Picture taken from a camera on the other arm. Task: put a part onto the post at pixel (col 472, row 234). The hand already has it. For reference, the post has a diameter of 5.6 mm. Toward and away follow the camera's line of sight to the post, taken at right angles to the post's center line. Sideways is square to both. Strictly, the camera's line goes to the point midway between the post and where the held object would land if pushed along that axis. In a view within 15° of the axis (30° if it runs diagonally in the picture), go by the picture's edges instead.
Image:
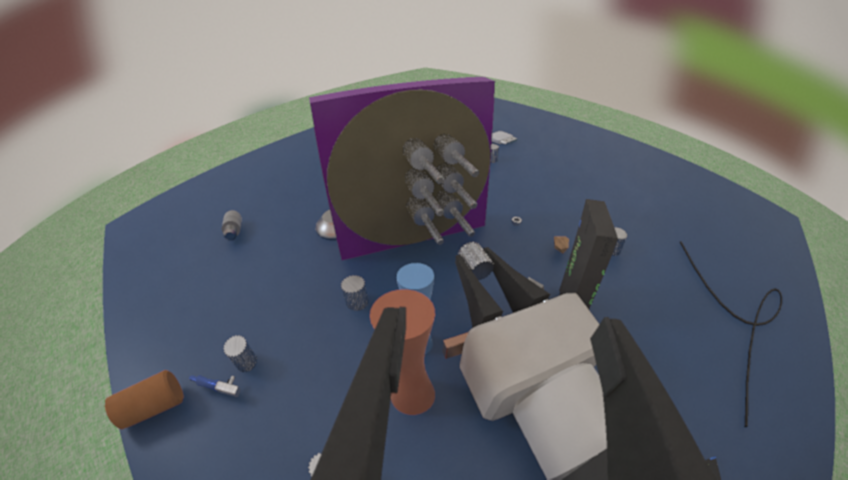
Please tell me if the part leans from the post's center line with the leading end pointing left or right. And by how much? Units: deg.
0.1° right
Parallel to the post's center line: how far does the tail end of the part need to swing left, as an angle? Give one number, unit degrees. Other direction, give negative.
-0.1
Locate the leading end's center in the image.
[469, 252]
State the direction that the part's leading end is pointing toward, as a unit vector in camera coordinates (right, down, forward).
[-0.33, -0.57, 0.75]
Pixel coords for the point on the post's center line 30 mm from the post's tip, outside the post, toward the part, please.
[489, 257]
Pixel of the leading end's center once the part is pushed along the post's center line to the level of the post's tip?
[461, 241]
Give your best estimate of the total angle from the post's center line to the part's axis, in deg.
0.1
